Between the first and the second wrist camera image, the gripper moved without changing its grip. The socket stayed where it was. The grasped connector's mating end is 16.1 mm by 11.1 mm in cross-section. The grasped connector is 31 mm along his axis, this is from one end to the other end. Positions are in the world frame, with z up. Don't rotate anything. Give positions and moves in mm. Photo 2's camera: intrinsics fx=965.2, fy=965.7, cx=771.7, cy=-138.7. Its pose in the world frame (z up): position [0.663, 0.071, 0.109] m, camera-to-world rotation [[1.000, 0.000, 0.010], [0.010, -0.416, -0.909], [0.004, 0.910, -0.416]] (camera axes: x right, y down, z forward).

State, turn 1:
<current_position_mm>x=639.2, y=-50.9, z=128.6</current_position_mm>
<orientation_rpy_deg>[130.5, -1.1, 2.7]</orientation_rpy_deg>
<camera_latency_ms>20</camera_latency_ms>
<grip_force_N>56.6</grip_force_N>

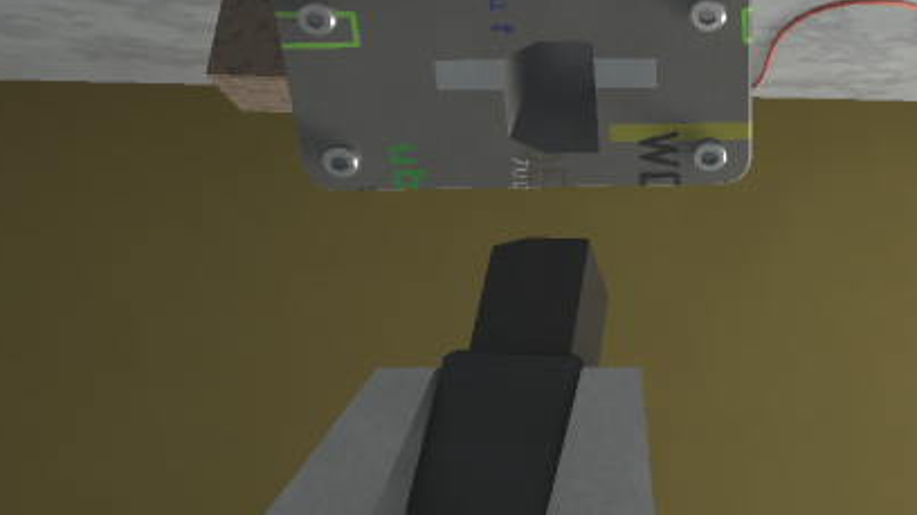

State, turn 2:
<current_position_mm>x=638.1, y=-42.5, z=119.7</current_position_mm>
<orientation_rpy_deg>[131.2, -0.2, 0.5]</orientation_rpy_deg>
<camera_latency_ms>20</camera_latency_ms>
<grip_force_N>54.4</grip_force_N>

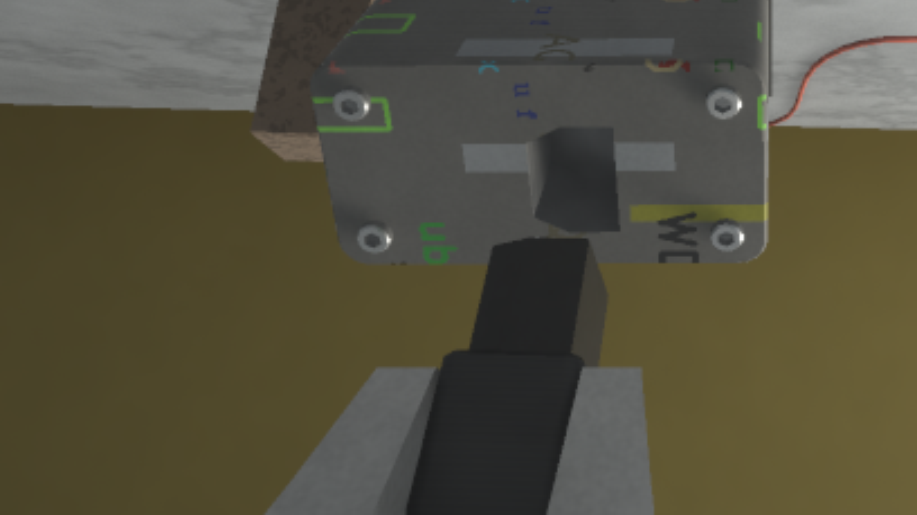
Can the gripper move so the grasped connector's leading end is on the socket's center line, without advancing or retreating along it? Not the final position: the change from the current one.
x=-1.0, y=-1.2, z=1.2
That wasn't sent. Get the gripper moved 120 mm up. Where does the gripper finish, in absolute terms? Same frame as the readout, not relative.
x=638.1, y=-42.5, z=239.7
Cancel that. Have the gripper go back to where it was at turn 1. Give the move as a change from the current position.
x=1.1, y=-8.4, z=8.9
